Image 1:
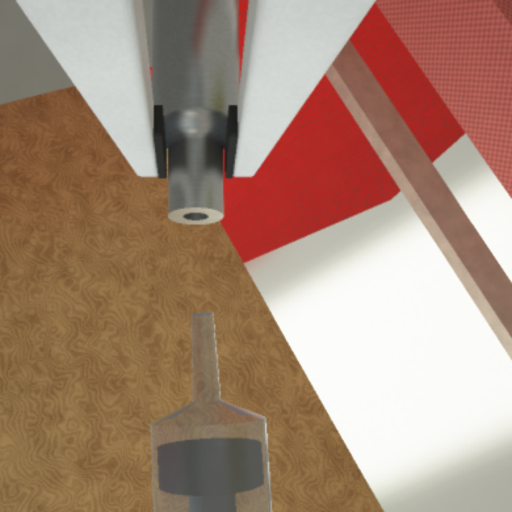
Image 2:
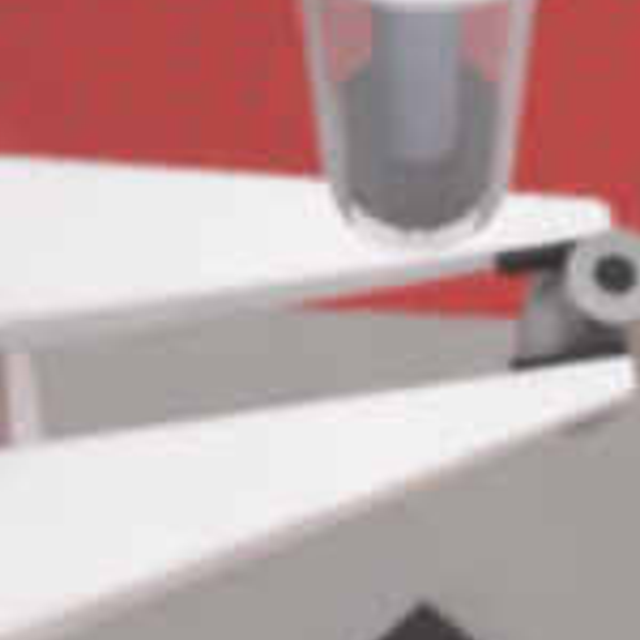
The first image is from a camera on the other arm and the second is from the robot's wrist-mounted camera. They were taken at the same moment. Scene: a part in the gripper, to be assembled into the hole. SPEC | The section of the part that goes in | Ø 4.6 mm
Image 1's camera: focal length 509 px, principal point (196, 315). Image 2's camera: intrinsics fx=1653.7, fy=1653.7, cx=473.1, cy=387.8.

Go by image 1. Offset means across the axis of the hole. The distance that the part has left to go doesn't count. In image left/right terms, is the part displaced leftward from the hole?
No
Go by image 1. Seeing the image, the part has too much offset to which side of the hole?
The right
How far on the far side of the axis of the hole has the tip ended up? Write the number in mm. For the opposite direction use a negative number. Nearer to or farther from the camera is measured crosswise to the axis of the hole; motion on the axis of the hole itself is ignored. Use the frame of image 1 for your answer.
-25
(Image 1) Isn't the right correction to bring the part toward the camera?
No
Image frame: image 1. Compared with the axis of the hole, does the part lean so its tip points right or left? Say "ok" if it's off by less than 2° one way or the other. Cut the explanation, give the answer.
left
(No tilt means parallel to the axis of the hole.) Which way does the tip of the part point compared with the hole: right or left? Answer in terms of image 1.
Left
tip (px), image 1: (202, 314)
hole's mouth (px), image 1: (195, 216)
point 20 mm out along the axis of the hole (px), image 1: (195, 307)
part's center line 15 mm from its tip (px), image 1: (207, 406)
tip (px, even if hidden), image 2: (418, 228)
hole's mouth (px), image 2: (615, 274)
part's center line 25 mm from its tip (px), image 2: (418, 134)
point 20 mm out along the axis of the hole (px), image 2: (637, 224)
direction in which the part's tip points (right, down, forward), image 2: [-0.03, 0.26, 0.96]
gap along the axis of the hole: 24 mm
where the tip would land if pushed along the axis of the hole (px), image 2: (415, 289)
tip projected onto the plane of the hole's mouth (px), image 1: (201, 171)
